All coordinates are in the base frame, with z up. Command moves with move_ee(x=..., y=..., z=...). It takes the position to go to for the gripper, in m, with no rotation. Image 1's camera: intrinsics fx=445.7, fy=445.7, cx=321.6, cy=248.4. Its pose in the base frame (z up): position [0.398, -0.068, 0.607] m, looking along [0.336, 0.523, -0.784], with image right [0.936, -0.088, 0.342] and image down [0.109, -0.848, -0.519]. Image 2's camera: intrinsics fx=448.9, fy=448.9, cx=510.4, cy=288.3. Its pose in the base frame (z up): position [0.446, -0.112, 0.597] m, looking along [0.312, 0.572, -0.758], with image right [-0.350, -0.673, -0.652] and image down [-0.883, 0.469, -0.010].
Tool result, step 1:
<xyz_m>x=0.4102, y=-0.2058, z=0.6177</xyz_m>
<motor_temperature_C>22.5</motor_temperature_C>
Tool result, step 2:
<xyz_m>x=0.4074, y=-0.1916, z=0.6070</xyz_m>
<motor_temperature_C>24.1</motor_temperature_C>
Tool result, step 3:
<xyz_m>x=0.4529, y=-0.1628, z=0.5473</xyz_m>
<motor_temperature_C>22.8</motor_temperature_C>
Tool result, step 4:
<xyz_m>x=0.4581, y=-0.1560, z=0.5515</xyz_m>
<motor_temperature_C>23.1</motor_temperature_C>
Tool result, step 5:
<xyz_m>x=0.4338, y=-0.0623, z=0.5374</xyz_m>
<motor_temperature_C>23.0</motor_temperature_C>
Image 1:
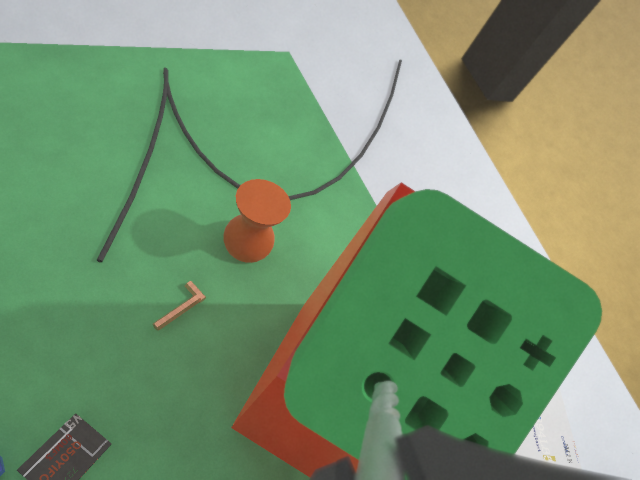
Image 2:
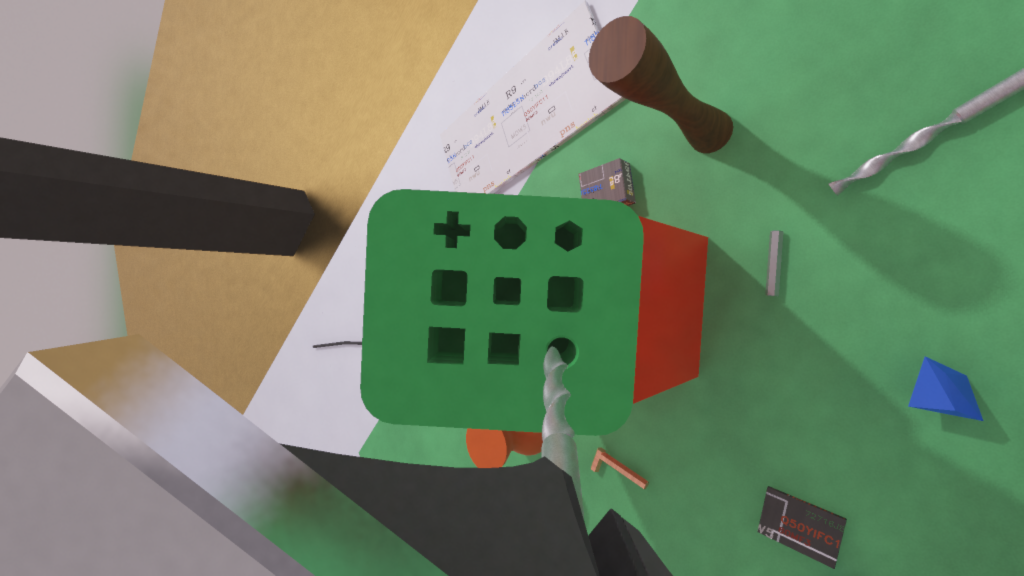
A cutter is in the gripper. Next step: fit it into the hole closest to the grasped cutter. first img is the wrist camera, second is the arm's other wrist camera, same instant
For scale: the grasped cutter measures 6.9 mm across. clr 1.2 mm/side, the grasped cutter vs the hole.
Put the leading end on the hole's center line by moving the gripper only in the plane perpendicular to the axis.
move_ee(x=0.4329, y=-0.0642, z=0.5356)
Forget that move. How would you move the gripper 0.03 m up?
move_ee(x=0.4338, y=-0.0623, z=0.5674)
